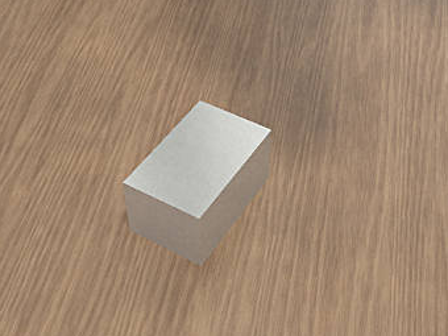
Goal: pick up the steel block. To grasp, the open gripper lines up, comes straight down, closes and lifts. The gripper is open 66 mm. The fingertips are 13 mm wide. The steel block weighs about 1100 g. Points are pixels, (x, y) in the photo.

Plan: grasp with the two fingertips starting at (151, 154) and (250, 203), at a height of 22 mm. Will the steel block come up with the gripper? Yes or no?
Yes
